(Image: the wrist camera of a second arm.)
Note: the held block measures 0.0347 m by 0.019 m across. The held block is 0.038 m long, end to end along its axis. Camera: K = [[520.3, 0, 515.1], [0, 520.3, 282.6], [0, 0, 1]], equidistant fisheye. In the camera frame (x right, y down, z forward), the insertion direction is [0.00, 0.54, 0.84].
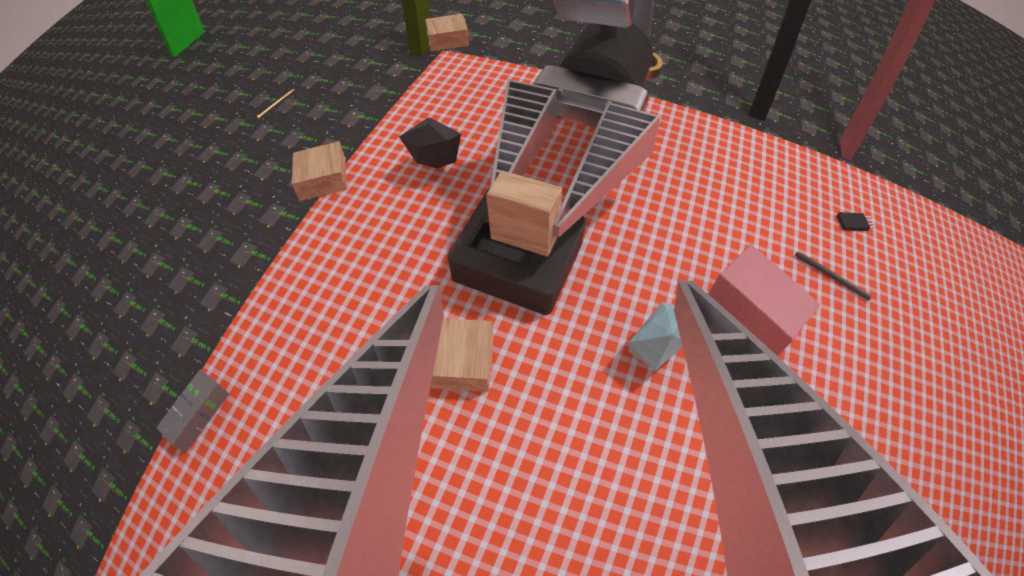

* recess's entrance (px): (504, 240)
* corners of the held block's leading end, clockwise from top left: (505, 216), (558, 233), (547, 256), (492, 238)
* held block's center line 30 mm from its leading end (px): (524, 200)
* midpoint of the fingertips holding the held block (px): (523, 220)
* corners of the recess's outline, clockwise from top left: (484, 219), (538, 237), (525, 263), (469, 244)
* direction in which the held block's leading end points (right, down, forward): [0.03, 0.55, 0.84]
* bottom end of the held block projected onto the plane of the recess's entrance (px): (525, 249)
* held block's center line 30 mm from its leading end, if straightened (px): (526, 201)
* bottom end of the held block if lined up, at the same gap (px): (503, 227)
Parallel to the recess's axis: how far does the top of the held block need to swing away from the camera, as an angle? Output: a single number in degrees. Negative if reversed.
-1
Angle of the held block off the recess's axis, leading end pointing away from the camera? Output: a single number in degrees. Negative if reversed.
-1
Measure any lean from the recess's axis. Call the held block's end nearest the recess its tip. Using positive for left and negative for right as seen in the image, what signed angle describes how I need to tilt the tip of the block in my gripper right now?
2°
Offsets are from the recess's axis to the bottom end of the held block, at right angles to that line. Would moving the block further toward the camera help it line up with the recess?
No
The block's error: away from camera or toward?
Toward the camera.
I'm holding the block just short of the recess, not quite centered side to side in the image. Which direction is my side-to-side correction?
Leftward.
